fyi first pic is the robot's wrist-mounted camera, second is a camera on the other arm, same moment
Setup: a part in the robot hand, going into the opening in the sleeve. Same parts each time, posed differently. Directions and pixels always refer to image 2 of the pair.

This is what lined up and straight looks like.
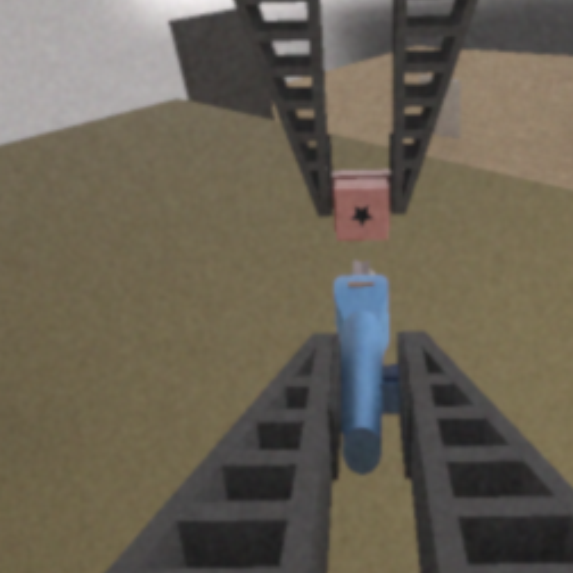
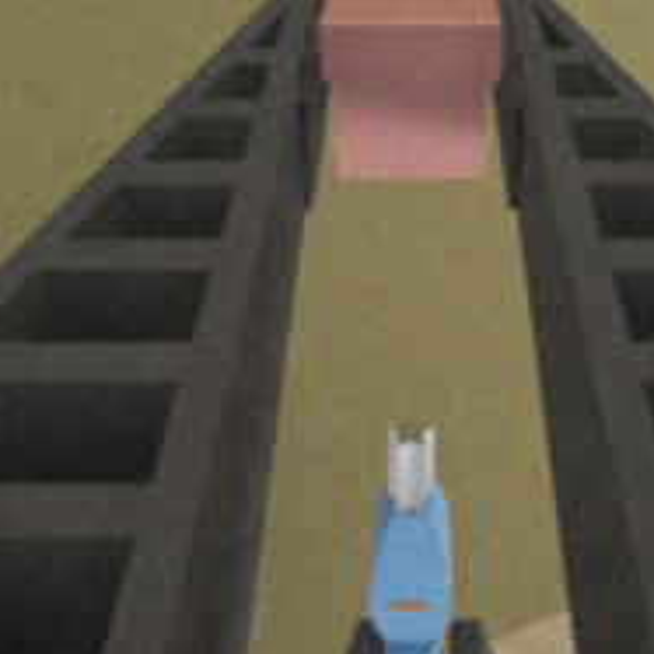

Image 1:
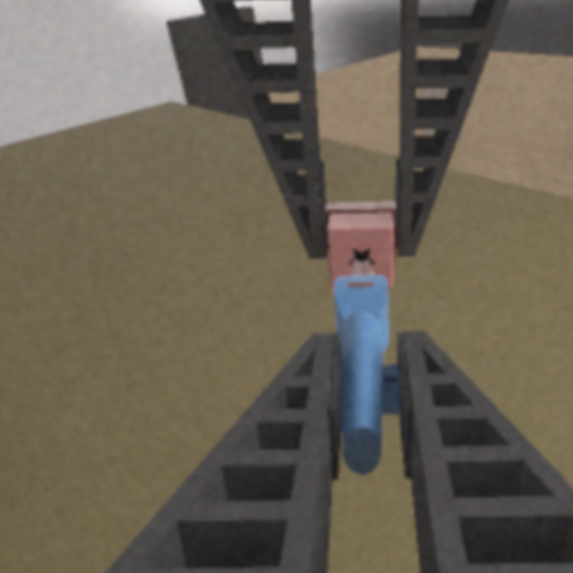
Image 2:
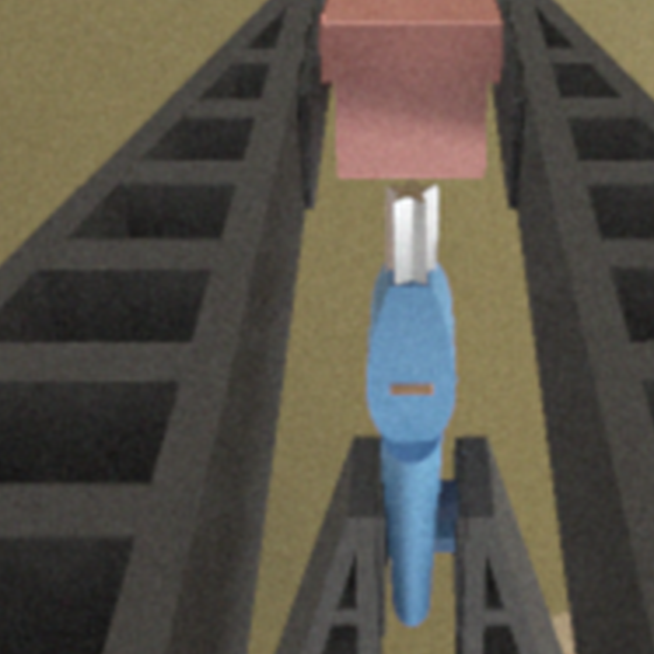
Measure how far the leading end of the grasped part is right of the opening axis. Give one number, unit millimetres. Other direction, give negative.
0.0
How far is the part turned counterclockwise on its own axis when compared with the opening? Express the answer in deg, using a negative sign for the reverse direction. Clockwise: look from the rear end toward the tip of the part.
0
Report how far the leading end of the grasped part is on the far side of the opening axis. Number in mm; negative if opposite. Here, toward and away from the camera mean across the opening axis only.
-0.1
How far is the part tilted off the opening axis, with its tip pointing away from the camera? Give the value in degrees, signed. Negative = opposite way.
0
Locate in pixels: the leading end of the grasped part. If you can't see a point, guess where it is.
(411, 191)
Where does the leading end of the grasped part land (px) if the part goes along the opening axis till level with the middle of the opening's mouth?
(411, 141)

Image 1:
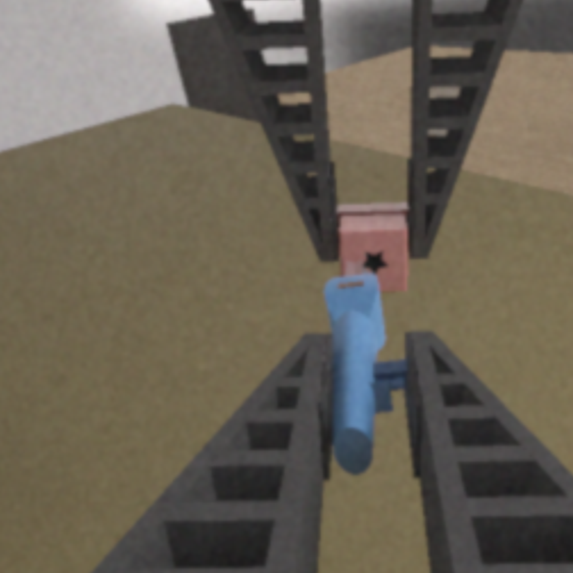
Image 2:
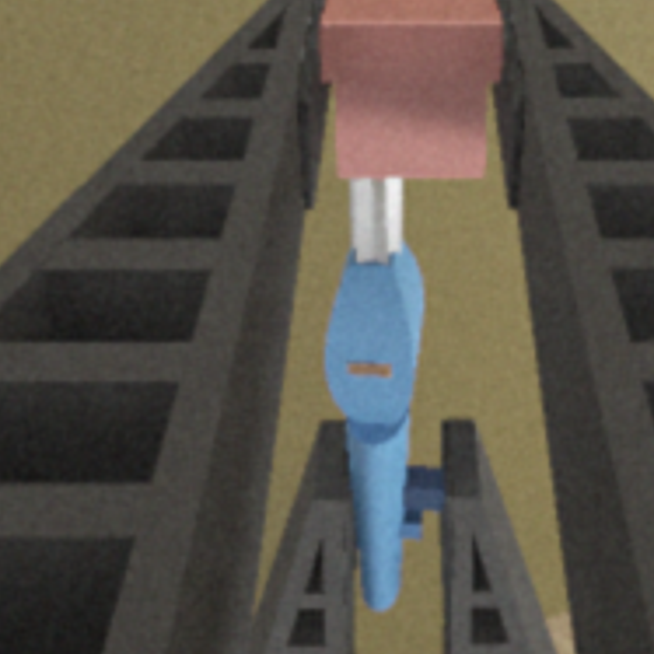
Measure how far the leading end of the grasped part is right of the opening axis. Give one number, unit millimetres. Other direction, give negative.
-5.7
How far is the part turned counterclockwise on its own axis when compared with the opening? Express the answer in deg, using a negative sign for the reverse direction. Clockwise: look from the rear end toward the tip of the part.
6
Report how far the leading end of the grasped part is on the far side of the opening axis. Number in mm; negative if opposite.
0.3
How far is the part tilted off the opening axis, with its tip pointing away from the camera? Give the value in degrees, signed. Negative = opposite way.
0
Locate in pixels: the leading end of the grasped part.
(373, 169)
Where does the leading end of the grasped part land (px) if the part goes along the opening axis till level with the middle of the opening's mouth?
(373, 140)

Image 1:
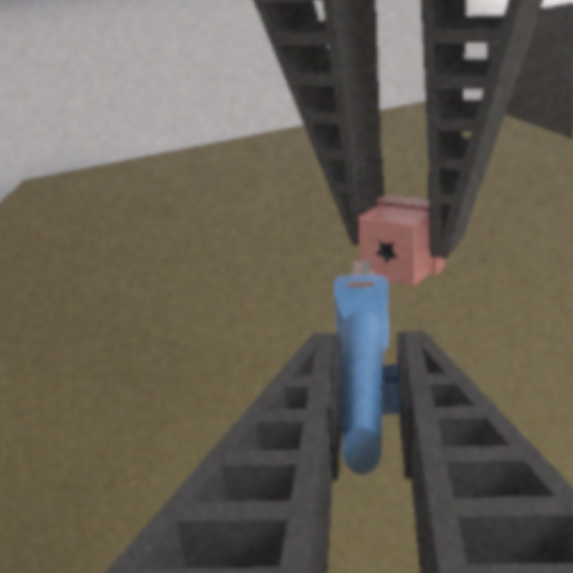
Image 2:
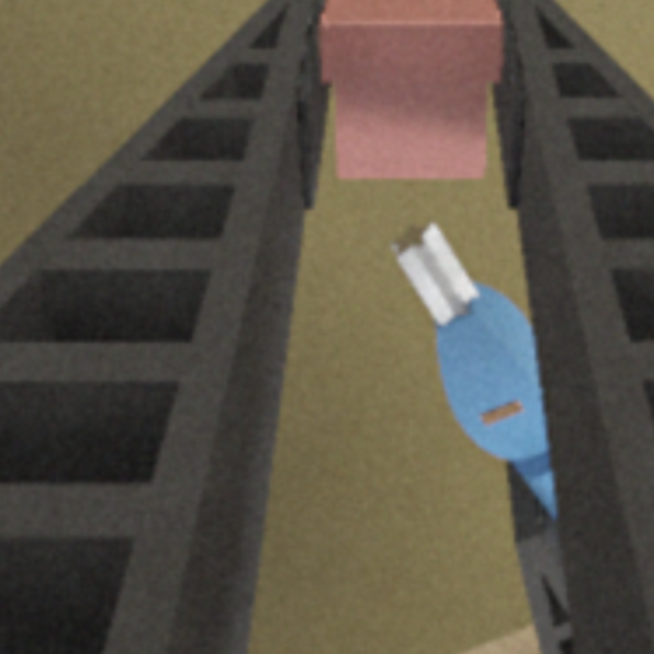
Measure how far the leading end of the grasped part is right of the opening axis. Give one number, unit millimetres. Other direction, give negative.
0.0
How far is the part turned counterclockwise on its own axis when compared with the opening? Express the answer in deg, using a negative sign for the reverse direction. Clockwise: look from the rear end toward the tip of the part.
0
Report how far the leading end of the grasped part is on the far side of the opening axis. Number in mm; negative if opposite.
0.0
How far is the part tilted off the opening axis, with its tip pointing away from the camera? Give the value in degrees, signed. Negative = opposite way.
-1
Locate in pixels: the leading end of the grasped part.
(411, 238)
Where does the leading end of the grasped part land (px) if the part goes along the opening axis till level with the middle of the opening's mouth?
(411, 140)
